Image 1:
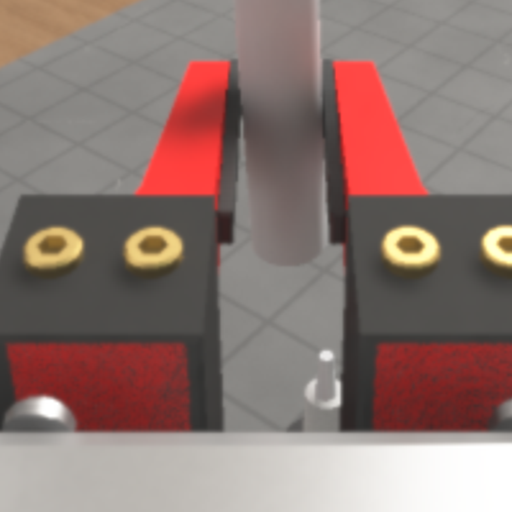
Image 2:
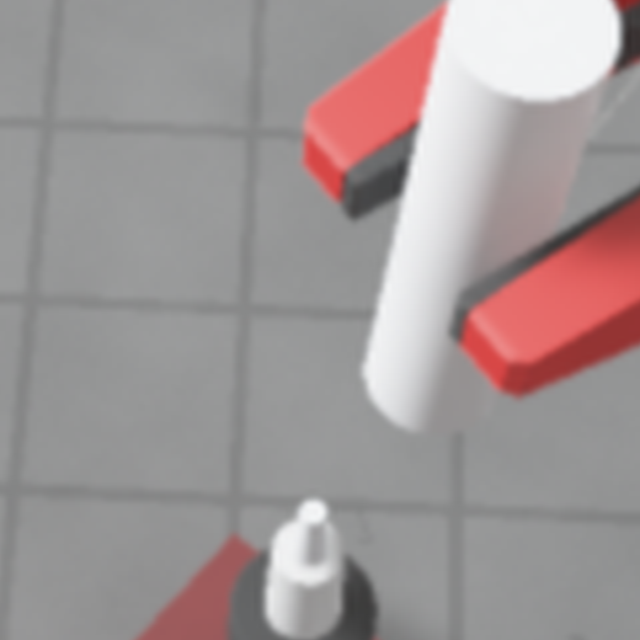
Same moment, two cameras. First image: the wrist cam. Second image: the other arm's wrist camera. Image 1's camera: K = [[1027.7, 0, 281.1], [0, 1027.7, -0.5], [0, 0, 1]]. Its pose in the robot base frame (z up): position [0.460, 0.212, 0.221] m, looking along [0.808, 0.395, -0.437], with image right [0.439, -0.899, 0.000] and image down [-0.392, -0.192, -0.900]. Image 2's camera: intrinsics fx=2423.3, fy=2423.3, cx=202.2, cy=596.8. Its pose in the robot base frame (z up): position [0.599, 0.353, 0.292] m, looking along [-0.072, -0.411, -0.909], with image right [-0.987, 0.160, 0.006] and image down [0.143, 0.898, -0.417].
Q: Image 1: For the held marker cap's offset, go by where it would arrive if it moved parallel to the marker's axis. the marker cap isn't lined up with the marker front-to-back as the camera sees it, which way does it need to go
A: back, away from the camera

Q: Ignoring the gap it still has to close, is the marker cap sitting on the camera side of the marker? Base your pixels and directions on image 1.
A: Yes

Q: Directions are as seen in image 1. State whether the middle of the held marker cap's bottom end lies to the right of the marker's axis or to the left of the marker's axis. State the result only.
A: Left

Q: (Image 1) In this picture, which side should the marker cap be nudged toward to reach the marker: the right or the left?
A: It should be nudged toward the right.

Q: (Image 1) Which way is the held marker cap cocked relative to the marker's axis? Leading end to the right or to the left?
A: Right

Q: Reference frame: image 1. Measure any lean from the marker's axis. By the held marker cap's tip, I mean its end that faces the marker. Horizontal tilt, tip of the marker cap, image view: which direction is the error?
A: Right

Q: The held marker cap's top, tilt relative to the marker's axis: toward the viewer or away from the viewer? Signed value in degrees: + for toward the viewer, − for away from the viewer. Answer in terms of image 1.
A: 1.2
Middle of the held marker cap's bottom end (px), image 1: (289, 242)
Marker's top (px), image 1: (326, 355)
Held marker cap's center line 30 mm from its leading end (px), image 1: (279, 59)
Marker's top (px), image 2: (313, 511)
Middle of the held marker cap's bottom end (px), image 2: (433, 376)
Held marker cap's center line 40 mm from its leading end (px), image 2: (519, 74)
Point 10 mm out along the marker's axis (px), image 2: (318, 458)
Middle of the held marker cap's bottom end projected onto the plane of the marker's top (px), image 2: (404, 529)
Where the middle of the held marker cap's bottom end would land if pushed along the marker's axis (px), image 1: (288, 382)

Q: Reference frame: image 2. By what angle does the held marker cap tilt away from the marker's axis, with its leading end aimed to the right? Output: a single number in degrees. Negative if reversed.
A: -2.7

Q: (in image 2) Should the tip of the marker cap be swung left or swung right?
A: It should be swung right.
